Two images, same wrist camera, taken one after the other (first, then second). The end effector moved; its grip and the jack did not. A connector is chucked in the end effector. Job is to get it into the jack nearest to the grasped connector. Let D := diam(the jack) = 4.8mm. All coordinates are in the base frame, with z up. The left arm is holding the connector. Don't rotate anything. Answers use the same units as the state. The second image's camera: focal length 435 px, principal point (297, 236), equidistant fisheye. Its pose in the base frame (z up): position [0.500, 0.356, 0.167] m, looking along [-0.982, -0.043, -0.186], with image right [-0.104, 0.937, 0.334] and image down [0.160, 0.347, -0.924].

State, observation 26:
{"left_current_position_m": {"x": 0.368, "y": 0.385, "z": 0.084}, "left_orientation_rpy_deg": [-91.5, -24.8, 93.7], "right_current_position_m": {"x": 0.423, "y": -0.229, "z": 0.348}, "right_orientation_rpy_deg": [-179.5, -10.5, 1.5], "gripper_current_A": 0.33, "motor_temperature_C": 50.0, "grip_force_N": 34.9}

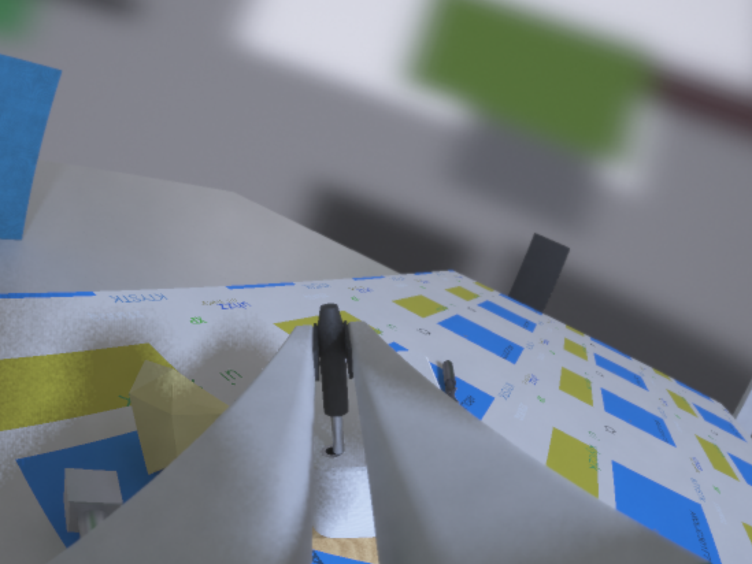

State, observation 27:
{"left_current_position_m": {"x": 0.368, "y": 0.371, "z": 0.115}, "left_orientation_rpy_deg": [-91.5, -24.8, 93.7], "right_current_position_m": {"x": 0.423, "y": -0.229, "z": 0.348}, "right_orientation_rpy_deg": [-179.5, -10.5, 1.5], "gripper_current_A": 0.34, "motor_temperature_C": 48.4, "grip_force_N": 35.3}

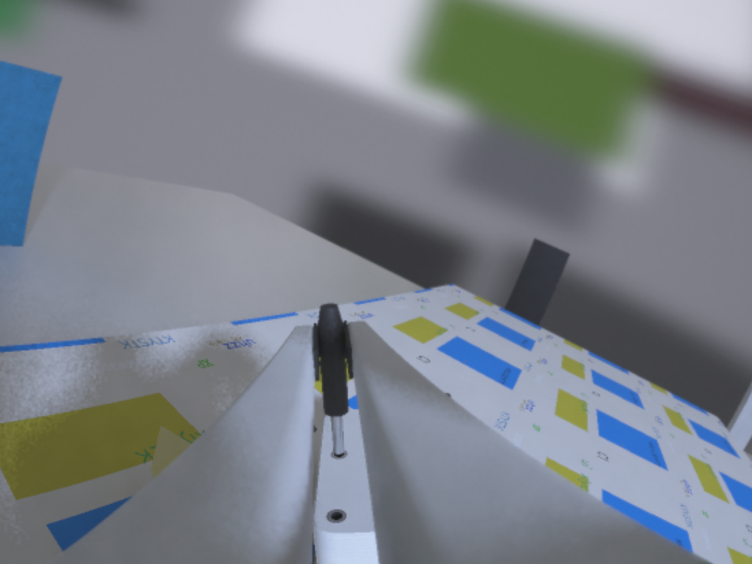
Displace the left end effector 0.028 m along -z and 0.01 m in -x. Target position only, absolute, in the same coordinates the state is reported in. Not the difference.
{"x": 0.358, "y": 0.371, "z": 0.087}
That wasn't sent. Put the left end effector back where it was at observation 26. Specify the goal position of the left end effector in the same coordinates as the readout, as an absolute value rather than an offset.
{"x": 0.368, "y": 0.385, "z": 0.084}
